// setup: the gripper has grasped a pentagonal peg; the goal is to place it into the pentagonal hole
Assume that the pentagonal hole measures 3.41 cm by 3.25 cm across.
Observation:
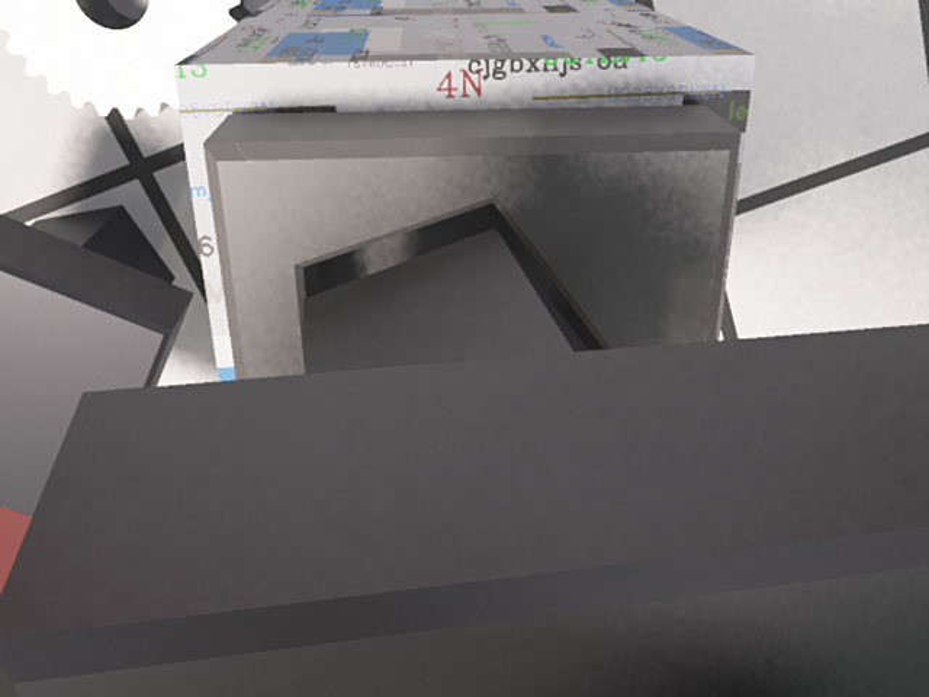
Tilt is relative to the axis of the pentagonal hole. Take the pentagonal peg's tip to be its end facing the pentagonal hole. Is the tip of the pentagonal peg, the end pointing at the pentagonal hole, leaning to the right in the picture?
No
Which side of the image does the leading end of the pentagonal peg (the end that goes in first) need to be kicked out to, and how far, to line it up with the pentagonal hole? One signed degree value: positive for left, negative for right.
-7°
